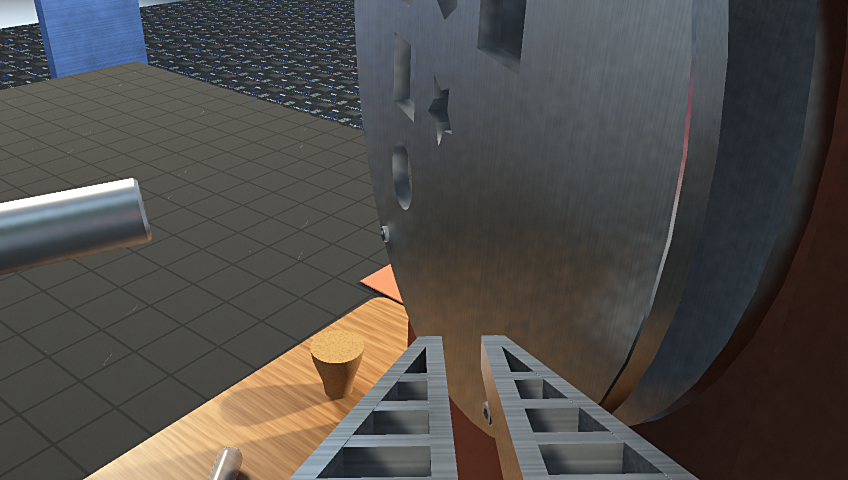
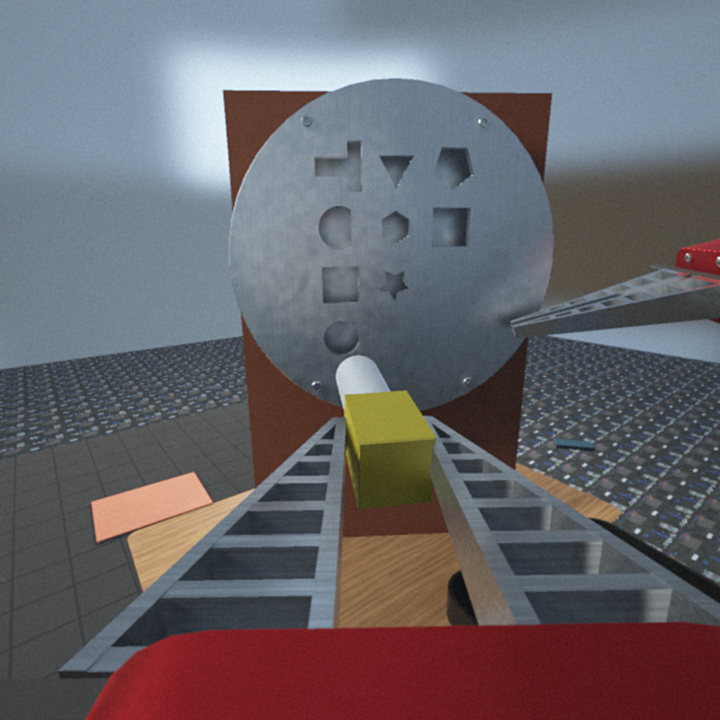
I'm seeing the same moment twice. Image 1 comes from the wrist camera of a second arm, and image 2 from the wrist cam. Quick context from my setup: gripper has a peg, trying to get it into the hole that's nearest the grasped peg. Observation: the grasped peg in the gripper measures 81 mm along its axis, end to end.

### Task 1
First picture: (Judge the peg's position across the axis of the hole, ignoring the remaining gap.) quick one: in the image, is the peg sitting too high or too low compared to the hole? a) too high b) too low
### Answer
b
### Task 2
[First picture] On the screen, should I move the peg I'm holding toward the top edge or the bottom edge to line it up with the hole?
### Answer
top
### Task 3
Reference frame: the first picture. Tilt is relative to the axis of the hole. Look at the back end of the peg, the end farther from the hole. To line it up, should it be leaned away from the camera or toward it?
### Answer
Away
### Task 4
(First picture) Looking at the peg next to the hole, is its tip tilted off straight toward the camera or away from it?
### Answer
Its tip is tilted off away from the camera.
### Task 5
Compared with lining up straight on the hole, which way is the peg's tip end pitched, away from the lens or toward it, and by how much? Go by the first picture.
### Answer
Away from the lens, 3.1°
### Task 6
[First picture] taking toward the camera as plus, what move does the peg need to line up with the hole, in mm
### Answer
-6 mm
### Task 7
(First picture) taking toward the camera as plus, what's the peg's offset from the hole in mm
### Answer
+6 mm
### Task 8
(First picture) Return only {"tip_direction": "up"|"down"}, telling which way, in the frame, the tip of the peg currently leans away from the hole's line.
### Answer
{"tip_direction": "up"}
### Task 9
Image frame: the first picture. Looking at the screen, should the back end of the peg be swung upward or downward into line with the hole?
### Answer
upward
